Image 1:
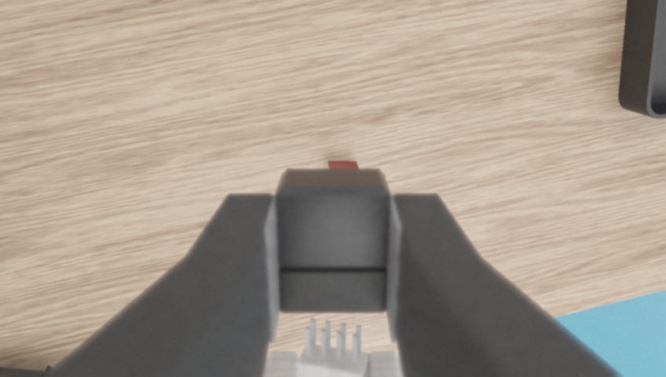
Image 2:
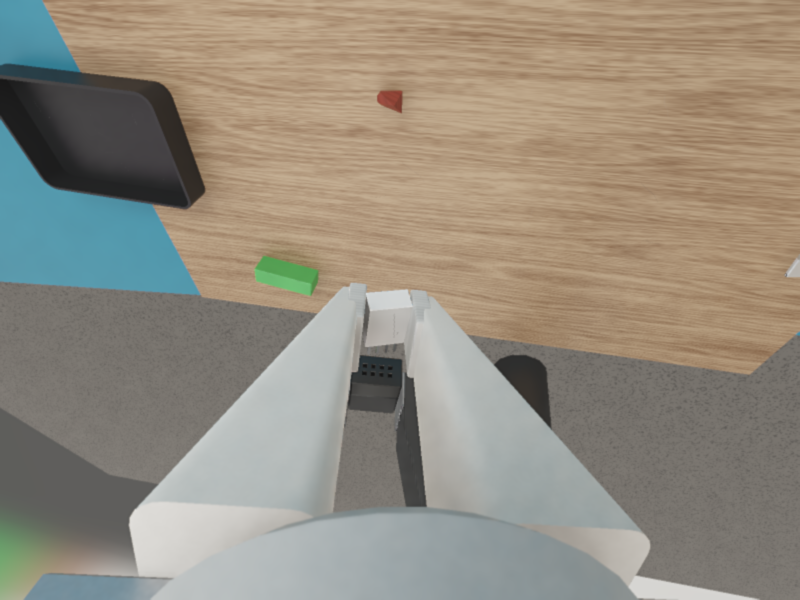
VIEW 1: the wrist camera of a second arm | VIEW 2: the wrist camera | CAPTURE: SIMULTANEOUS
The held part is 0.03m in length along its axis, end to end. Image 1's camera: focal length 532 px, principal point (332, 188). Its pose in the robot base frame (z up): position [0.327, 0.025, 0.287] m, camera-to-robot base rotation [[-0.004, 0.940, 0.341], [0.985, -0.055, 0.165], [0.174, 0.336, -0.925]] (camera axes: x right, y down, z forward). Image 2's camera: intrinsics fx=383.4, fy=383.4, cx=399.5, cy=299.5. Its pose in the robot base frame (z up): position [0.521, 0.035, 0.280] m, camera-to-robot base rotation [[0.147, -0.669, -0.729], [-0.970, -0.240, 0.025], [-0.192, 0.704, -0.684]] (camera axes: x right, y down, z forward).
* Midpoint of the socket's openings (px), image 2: (377, 370)
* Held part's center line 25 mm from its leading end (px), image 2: (387, 308)
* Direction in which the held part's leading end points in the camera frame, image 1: [0.00, -0.95, -0.32]
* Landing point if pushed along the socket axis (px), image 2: (377, 361)
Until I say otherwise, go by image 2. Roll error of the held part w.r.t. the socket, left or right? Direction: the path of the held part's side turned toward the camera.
Right
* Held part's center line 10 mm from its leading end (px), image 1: (333, 365)
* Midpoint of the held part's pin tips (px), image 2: (380, 348)
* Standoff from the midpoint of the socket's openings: 10.1 mm
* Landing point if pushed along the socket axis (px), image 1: (333, 285)
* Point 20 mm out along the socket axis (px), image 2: (382, 342)
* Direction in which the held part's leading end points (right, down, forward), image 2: [-0.14, 0.65, 0.74]
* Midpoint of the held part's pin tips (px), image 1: (333, 326)
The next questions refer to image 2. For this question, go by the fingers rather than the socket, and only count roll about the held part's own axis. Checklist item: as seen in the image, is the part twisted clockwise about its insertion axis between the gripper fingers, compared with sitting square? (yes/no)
No
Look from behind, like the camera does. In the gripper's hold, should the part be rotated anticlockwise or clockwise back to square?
It should be rotated clockwise by 15 degrees.
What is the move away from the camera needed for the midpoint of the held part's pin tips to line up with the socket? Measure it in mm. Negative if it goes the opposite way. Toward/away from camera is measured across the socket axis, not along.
-4.2
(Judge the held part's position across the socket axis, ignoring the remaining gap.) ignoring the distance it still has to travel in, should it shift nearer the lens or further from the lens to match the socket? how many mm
nearer the lens, 4.2 mm
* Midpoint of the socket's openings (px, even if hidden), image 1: (332, 296)
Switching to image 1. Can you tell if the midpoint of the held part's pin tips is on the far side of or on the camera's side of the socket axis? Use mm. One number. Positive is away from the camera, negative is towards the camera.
+4.2
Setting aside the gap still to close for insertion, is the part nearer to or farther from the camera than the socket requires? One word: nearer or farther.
farther
